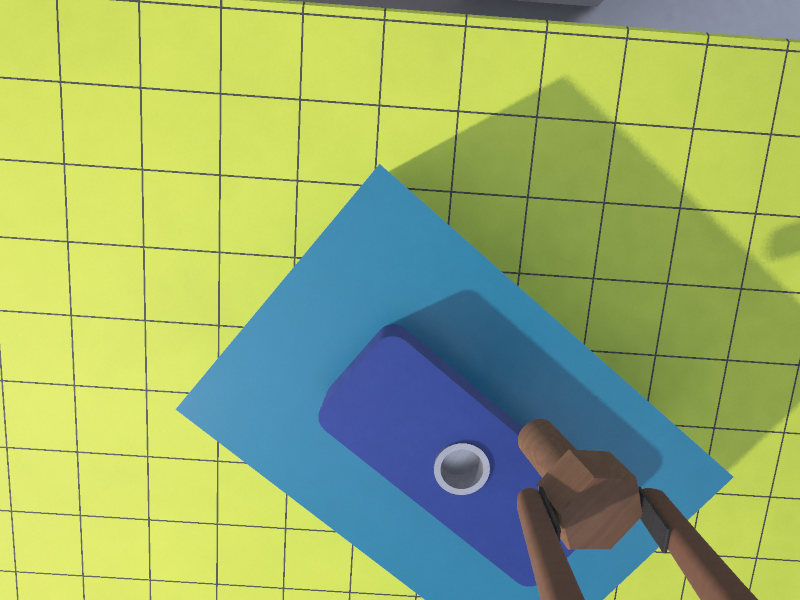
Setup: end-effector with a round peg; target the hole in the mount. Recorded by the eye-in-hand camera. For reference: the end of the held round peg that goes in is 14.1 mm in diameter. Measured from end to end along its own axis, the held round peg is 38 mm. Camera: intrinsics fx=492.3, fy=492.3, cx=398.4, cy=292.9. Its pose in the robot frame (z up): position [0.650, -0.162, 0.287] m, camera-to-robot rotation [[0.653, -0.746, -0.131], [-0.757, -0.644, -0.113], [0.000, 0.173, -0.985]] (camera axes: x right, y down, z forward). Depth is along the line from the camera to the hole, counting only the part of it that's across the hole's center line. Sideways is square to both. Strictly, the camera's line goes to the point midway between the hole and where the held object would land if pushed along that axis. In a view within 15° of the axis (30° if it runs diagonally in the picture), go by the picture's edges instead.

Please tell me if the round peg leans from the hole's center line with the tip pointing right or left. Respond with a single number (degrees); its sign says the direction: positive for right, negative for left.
-9
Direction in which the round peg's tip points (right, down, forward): [-0.21, -0.28, 0.94]
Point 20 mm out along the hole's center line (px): [469, 501]
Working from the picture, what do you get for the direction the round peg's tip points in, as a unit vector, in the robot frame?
[-0.05, 0.23, -0.97]
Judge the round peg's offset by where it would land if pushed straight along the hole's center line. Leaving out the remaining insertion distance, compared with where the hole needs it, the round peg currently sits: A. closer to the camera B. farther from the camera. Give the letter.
A
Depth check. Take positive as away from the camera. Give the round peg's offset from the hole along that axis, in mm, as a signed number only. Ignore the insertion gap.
-6.9
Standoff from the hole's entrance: 0.92 cm
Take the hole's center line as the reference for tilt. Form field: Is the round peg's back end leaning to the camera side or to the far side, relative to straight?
The back end leans 11° to the far side.
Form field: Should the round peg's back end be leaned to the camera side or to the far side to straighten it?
The back end should be leaned 11° to the camera side.
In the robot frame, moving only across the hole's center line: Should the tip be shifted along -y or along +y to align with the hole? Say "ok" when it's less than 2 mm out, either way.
+y
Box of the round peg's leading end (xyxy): [517, 418, 555, 454]
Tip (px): [536, 437]
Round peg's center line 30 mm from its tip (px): [585, 494]
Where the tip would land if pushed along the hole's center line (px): [529, 425]
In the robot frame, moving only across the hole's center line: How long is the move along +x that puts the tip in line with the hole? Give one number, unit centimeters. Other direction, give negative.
-2.90
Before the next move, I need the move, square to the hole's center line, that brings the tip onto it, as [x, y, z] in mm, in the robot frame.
[-29.0, 7.0, 0.0]
